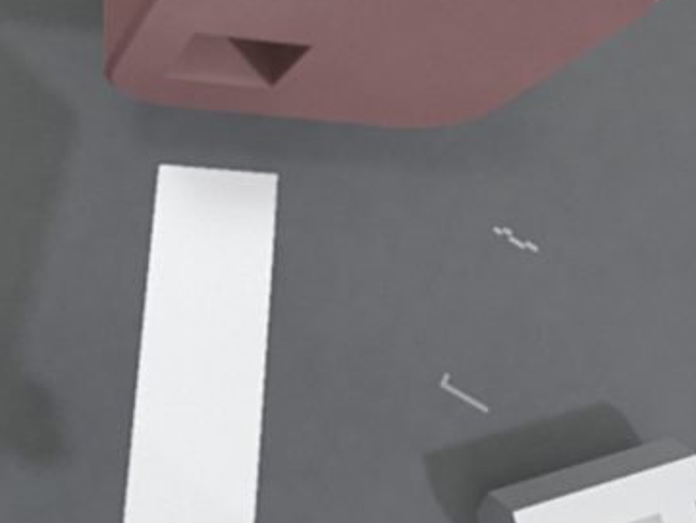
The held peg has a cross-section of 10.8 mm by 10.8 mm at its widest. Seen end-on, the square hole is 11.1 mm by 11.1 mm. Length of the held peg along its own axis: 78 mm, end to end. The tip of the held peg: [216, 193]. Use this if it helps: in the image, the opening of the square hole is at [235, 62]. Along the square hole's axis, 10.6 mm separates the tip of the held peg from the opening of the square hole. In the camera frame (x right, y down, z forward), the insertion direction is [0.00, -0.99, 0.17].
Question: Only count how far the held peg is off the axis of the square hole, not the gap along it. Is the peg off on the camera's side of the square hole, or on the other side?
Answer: the other side
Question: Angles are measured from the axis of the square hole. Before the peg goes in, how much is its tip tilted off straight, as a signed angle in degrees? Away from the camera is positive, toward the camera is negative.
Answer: +8°
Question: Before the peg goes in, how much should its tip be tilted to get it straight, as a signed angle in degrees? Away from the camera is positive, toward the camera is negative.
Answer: -8°
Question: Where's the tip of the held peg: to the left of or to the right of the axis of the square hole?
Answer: Left
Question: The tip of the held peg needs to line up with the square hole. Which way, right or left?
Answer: Right
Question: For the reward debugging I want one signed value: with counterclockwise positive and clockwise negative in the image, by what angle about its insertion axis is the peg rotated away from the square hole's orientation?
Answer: 16°
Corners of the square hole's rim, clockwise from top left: [194, 32], [313, 45], [271, 88], [162, 77]
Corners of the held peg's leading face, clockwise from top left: [160, 165], [276, 175], [267, 218], [161, 210]
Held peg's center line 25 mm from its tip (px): [195, 446]
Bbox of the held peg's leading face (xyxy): [160, 165, 276, 218]
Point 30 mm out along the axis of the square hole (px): [237, 383]
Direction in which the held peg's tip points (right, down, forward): [0.09, -0.95, 0.29]
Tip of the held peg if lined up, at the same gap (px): [236, 172]
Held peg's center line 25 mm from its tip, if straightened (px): [217, 451]
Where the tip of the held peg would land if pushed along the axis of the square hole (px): [215, 88]
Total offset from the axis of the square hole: 0.007 m
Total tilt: 9°
